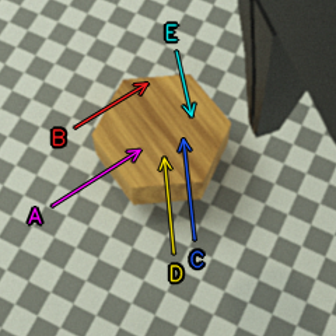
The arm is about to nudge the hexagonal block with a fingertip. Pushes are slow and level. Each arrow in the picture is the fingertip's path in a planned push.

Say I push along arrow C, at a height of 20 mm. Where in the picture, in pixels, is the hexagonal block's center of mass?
(162, 138)

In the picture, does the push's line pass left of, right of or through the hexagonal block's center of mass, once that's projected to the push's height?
Right of it

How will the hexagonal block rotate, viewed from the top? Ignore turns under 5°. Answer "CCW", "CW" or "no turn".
CCW
